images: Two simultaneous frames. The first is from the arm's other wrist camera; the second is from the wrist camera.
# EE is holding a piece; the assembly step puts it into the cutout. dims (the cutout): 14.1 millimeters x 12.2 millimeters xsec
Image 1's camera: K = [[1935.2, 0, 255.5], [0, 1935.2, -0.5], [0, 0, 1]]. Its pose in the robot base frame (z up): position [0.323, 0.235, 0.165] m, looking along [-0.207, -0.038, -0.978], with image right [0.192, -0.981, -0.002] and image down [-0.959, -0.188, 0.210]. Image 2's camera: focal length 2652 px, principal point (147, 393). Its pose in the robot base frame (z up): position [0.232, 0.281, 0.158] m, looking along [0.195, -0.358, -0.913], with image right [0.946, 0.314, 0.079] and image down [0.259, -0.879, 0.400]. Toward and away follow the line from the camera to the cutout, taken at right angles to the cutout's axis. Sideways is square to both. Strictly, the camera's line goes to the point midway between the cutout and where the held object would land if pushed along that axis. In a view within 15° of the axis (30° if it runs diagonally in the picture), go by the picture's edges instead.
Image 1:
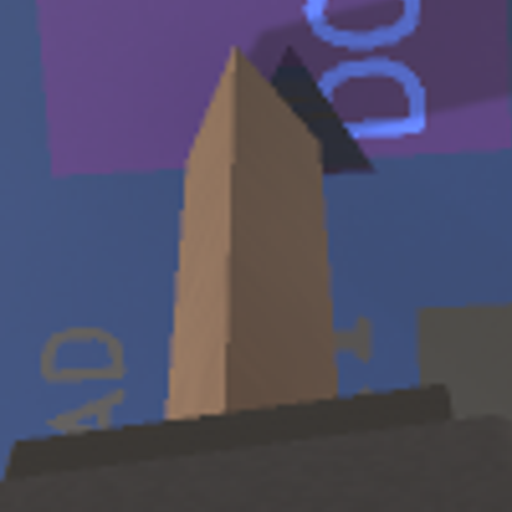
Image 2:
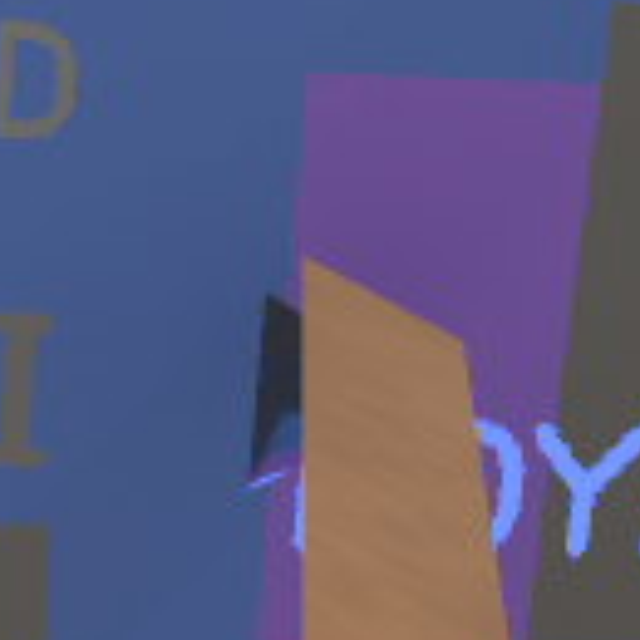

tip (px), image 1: (247, 116)
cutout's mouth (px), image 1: (295, 133)
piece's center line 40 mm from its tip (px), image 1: (244, 348)
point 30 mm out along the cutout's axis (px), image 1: (302, 247)
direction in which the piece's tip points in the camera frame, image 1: [0.00, -0.34, 0.94]
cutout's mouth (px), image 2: (318, 394)
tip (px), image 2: (356, 341)
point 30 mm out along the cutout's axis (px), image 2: (393, 613)
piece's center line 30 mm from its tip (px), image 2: (366, 546)
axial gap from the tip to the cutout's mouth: 0.7 mm
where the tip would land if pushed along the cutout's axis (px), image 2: (354, 337)
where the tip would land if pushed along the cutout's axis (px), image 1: (247, 114)
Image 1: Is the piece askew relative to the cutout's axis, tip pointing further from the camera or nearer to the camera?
nearer
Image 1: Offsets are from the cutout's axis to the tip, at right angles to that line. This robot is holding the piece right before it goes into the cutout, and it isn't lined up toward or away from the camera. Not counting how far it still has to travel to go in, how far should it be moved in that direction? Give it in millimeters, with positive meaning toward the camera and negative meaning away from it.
-1.8 mm
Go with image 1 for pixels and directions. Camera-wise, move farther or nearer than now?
Farther
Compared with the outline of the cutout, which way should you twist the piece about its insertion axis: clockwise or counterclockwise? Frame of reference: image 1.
Twist it clockwise.
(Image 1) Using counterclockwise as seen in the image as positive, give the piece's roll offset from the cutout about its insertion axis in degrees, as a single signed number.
5
